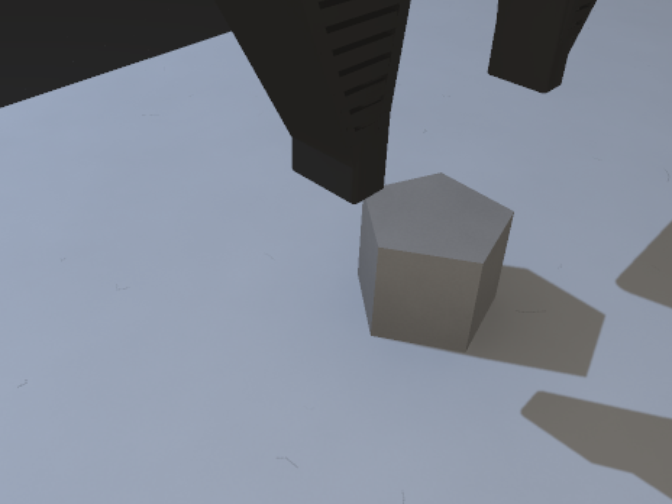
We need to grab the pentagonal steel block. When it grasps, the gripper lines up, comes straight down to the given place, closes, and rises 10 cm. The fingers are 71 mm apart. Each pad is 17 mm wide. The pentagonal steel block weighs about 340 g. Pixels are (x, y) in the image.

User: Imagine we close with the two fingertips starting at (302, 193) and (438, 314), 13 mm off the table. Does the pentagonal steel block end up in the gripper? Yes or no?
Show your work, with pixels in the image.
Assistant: Way in: a finger hits the pentagonal steel block at (487, 257).
Answer: No
